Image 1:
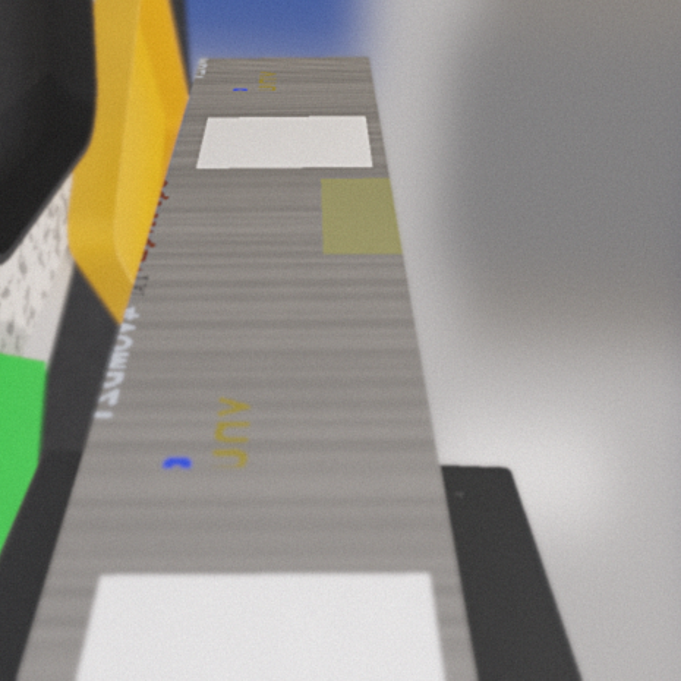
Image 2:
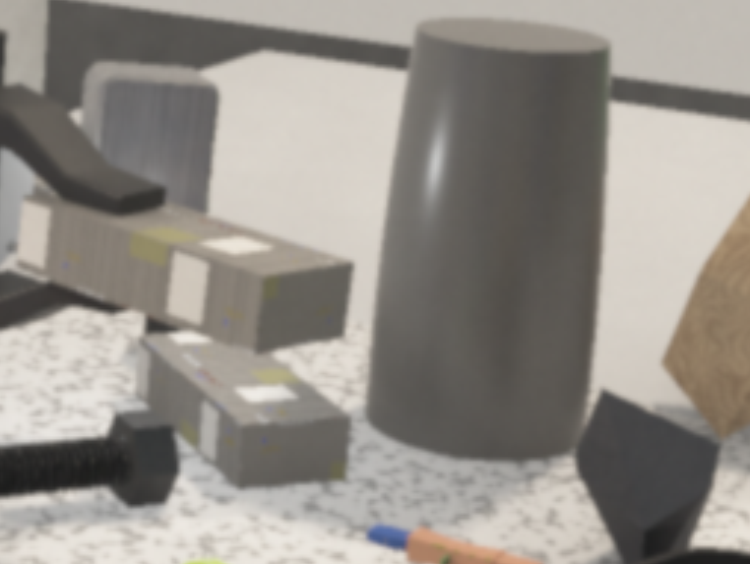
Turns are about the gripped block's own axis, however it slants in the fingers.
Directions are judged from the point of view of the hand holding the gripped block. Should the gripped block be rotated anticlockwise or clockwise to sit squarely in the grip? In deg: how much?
3 deg clockwise
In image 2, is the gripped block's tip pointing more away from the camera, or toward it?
Toward
